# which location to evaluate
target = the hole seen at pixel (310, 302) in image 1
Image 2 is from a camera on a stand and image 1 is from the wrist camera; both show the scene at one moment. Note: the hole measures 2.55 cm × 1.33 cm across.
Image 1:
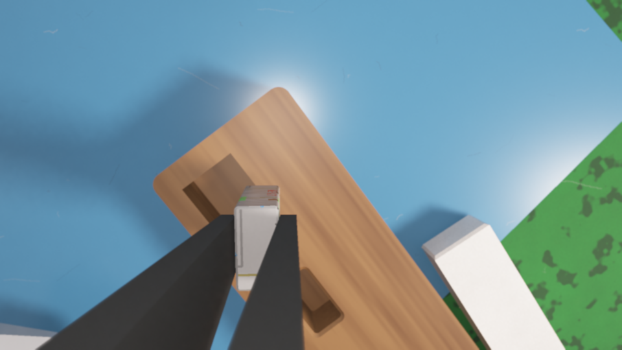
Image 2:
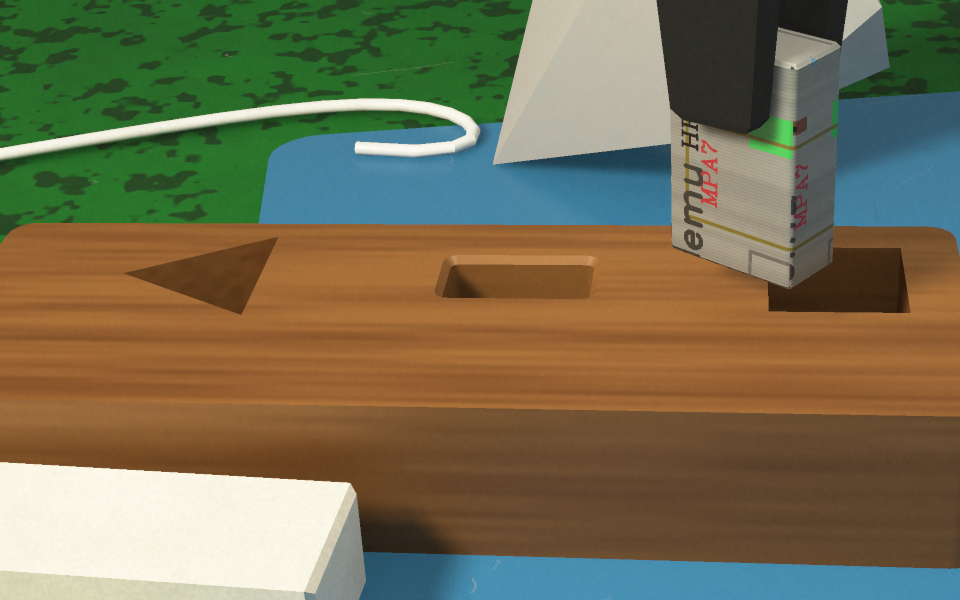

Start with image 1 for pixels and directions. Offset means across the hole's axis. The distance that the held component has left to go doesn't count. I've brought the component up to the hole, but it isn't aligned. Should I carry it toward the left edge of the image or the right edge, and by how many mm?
The right edge, 17.0 mm
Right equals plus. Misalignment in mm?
-17.0 mm
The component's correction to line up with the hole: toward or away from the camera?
Away
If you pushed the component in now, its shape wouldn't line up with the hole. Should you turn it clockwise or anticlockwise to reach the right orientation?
Turn it anticlockwise.
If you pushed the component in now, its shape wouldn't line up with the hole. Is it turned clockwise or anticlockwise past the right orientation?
It's turned clockwise past it.
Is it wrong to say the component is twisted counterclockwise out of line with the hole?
Yes
